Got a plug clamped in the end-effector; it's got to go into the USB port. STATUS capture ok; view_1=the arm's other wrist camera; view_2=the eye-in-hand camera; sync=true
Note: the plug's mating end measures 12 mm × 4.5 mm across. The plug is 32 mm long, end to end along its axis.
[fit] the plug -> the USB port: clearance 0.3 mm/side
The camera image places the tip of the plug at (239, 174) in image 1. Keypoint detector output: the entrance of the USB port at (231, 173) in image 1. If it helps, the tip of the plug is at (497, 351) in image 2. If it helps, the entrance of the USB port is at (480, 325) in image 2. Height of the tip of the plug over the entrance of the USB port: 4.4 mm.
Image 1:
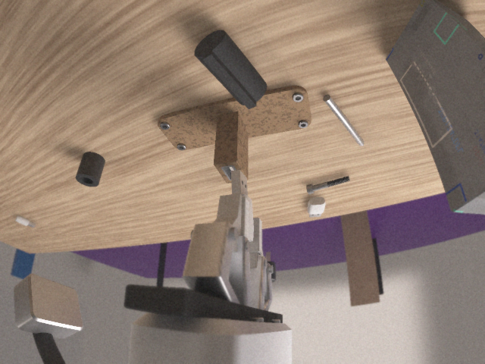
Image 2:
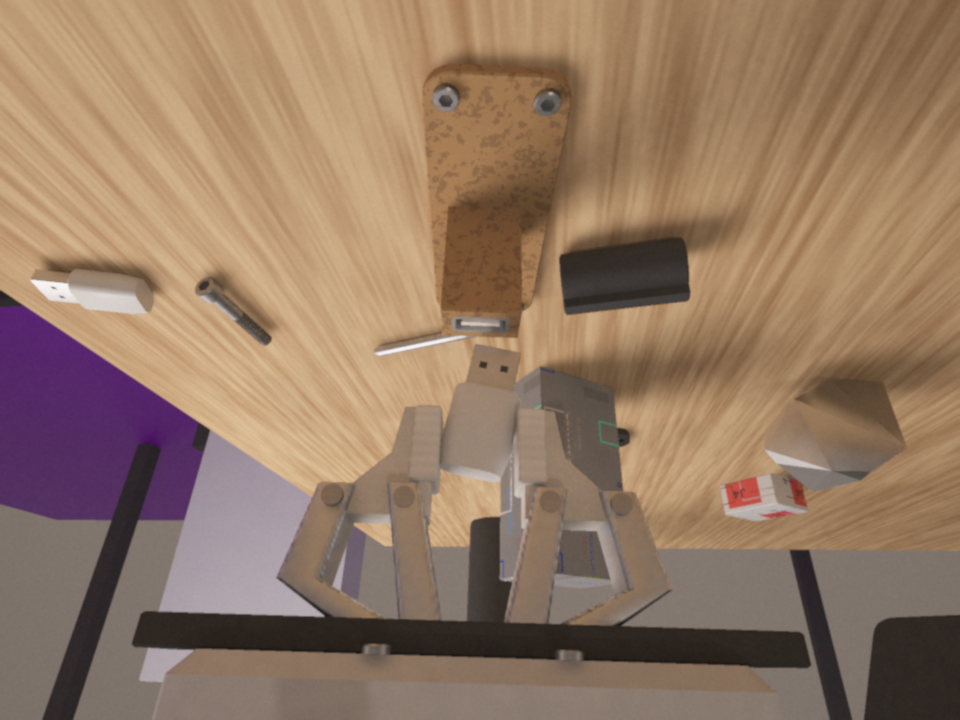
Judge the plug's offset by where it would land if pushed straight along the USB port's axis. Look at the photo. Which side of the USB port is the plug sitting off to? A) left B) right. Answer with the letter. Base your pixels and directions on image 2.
B
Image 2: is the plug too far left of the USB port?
no
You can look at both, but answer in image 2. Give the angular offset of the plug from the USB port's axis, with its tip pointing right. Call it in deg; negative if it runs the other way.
10.7
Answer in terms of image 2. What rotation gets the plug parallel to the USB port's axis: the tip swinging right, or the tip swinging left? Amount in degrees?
left, 10.7°
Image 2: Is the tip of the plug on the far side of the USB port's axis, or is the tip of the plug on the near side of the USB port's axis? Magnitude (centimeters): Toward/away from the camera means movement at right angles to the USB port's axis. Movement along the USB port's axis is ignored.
far side, 0.58 cm
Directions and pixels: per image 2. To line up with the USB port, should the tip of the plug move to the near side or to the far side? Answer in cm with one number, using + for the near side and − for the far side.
0.58
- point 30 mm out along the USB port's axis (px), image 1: (229, 227)
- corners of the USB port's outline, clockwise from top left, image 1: (222, 167), (232, 166), (239, 178), (230, 179)
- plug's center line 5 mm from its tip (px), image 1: (239, 183)
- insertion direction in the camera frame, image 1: [0.01, -0.87, 0.50]
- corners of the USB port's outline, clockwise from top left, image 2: (455, 318), (506, 320), (504, 331), (455, 329)
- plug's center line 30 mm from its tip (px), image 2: (472, 462)
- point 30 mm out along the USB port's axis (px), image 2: (476, 437)
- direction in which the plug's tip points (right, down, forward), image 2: [0.21, -0.86, 0.46]
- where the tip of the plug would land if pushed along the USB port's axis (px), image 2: (498, 337)
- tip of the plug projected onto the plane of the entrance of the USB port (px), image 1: (239, 166)
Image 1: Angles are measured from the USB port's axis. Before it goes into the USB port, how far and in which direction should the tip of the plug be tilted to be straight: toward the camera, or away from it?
9.9° away from the camera
